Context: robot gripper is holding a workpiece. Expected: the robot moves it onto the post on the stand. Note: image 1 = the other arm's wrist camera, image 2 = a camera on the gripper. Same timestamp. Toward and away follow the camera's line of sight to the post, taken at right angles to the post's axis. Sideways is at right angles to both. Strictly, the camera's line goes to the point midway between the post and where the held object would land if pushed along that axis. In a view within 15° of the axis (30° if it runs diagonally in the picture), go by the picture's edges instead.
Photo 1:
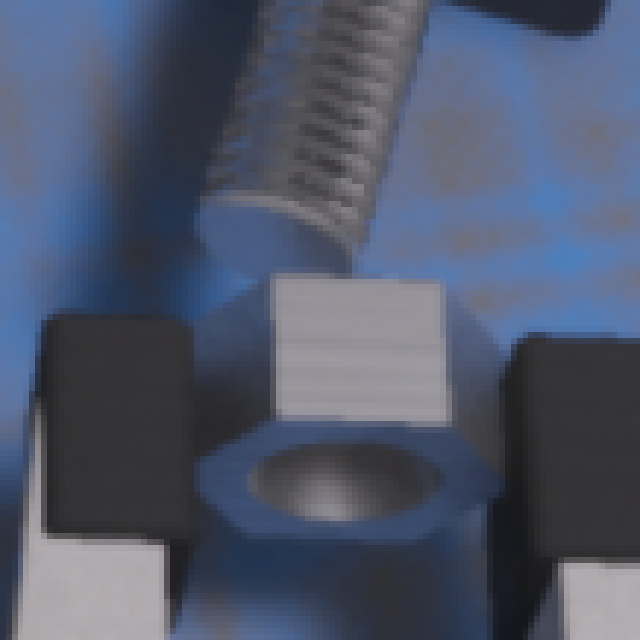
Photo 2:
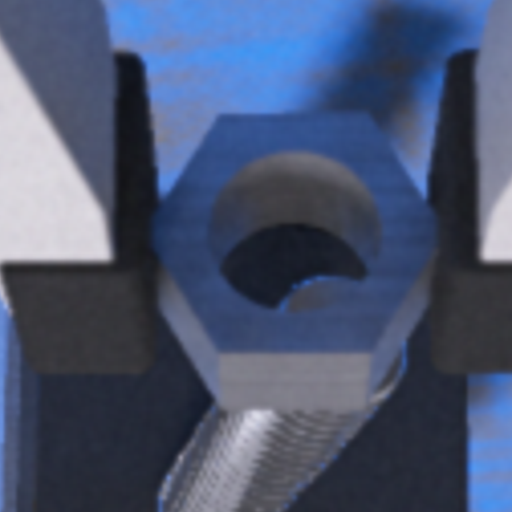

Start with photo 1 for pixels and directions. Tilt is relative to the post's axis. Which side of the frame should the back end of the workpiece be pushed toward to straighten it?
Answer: Left

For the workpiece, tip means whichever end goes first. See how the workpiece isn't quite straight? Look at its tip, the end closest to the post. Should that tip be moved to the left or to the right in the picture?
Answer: Right

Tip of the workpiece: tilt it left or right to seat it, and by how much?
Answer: Right by 17°

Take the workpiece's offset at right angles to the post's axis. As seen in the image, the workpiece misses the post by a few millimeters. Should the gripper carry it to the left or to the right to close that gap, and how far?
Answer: To the left, 5.8 mm

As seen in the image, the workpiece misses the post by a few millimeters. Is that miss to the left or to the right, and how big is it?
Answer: To the right, 5.8 mm

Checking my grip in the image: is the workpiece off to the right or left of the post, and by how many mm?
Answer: Right, 5.8 mm
